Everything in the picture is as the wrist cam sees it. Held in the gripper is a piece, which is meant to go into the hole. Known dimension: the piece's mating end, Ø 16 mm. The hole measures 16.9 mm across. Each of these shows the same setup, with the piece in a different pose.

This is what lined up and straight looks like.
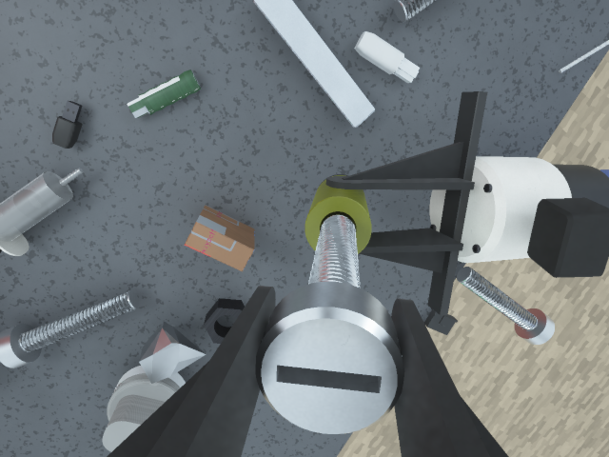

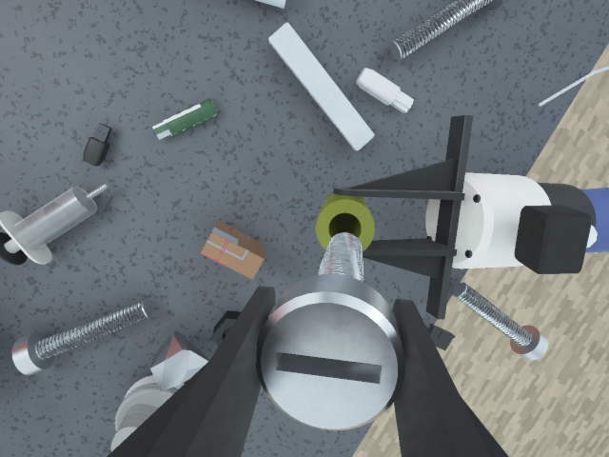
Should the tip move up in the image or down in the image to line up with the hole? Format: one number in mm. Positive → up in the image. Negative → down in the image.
4.4
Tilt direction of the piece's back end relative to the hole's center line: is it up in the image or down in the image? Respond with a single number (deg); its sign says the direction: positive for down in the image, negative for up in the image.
-0.2
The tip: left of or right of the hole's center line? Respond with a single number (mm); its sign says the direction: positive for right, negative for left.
-0.2
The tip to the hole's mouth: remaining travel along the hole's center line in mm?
Hard to tell from nearly end-on: probably 11 to 32 mm. A look from the side would help.

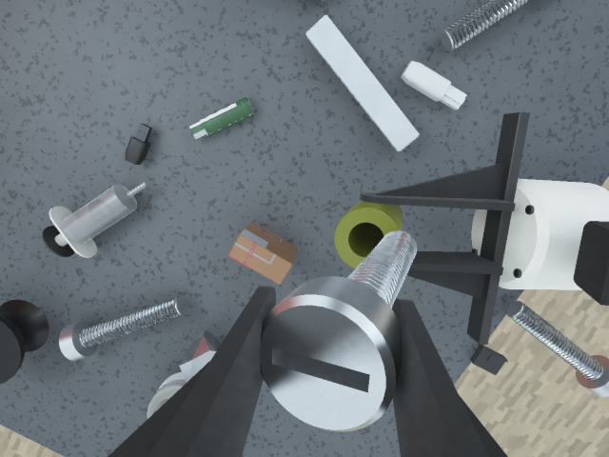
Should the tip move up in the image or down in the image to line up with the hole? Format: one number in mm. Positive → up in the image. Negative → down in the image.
0.7
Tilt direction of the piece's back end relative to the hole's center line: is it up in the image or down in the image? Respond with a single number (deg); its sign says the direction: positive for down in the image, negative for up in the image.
1.1
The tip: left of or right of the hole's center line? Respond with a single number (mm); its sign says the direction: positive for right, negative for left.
15.1
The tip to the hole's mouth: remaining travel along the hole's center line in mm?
Hard to tell from nearly end-on: probably 0 to 14 mm. A look from the side would help.

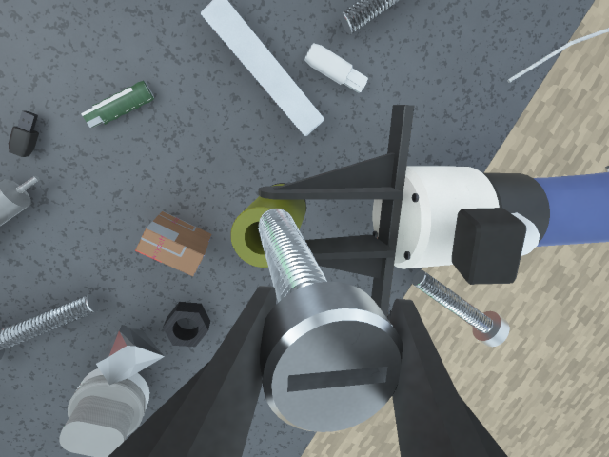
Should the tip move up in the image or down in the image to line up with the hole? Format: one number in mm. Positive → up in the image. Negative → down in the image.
-9.7
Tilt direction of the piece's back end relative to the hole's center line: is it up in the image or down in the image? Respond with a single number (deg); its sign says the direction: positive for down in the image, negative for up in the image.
2.2
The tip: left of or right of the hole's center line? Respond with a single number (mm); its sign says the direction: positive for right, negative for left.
8.6
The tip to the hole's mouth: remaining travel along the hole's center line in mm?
9.1 mm

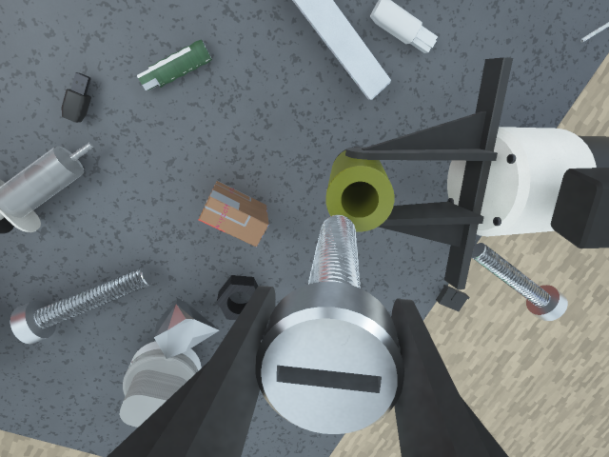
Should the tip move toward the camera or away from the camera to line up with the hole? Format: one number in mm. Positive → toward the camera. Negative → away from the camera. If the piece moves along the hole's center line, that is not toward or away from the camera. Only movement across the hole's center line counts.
13.1
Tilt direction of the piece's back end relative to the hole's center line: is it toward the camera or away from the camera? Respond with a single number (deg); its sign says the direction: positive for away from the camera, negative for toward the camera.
-2.6
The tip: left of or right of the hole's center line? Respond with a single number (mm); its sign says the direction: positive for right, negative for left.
-9.9
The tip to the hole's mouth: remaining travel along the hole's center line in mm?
4.7 mm

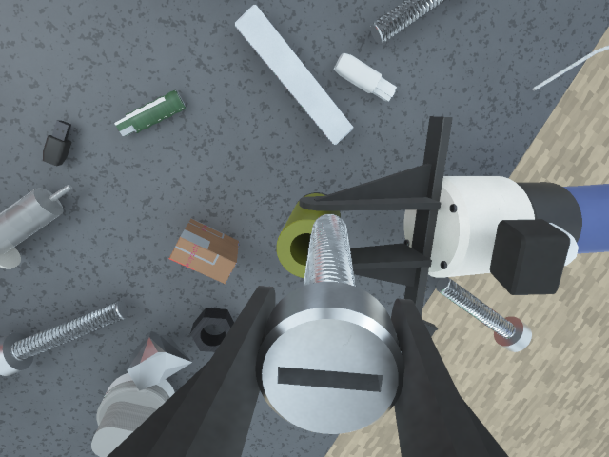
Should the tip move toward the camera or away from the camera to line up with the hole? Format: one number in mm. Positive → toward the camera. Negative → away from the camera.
-14.9
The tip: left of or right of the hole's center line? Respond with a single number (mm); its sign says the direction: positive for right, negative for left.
8.1
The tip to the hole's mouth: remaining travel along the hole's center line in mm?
9.0 mm
